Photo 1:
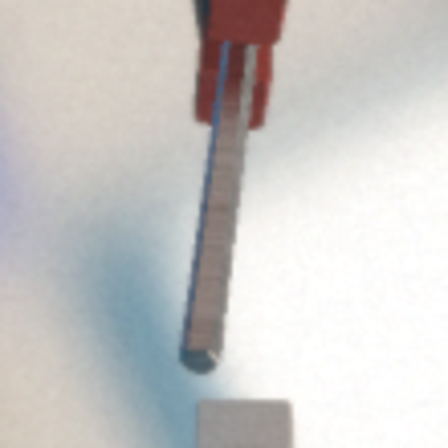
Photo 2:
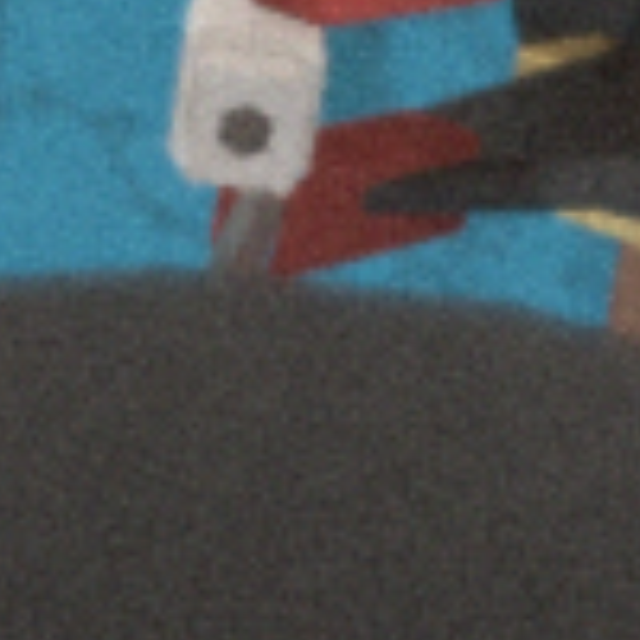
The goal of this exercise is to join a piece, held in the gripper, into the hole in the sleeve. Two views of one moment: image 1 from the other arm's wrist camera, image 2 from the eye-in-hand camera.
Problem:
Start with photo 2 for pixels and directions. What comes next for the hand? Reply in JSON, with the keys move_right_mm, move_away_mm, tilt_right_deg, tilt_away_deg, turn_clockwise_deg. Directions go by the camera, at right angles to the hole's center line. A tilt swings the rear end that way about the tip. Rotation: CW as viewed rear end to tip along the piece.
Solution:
{"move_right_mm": -1.6, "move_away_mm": -4.7, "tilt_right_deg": 5, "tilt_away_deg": 5, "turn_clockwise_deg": -1}
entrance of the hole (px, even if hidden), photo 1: [244, 425]
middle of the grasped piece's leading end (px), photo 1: [199, 363]
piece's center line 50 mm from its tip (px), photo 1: [238, 60]
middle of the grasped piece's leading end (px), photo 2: [259, 212]
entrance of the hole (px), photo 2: [244, 131]
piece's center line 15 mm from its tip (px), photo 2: [239, 260]
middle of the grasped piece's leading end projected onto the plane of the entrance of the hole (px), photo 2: [260, 188]
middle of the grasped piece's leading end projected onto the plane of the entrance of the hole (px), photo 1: [198, 414]
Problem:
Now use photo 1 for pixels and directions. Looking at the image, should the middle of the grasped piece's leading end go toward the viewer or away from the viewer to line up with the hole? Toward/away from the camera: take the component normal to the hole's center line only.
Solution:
away
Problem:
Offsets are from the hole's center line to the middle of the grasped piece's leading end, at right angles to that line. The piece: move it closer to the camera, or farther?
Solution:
Farther
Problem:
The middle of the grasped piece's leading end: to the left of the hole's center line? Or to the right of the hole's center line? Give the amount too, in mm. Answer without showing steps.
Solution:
left, 5 mm
